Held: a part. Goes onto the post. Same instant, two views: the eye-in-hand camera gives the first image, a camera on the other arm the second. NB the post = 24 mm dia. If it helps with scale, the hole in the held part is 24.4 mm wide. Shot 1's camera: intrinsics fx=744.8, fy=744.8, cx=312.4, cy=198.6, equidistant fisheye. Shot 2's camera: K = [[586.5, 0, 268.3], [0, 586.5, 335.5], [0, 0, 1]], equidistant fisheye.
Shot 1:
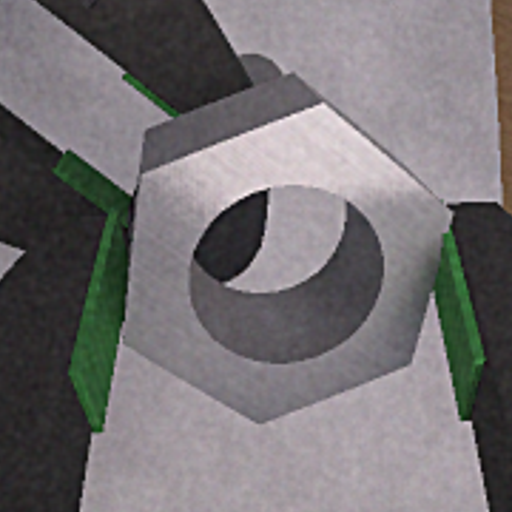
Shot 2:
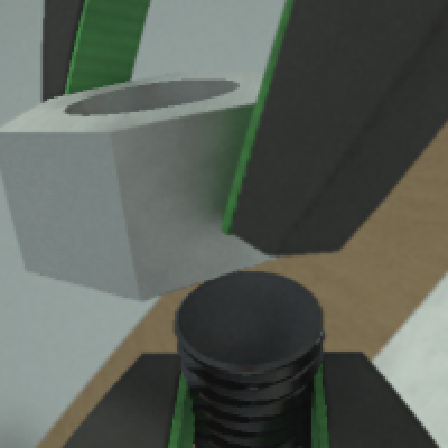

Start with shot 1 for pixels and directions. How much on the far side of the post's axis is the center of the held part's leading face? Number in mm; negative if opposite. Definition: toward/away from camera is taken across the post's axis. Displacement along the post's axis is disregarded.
-8.0
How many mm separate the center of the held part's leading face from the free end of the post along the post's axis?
11.6 mm
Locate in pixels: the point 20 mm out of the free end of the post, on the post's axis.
(176,270)
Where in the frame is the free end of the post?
(194,225)
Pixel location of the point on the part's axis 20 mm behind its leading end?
(287,278)
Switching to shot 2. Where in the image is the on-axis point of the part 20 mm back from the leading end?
(151,97)
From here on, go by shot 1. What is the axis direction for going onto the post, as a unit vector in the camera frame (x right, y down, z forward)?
[-0.03, -0.28, 0.96]
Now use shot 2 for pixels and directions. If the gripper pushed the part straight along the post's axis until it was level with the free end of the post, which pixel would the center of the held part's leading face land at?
(177,289)
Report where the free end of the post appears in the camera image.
(248,313)
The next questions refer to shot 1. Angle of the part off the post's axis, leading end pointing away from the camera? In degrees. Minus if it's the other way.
-1
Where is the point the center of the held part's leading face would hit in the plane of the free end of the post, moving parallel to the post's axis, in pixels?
(267,197)
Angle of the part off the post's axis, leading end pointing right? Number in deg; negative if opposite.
-10
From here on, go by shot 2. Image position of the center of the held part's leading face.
(169,228)
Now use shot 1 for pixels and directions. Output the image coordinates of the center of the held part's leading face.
(265,218)
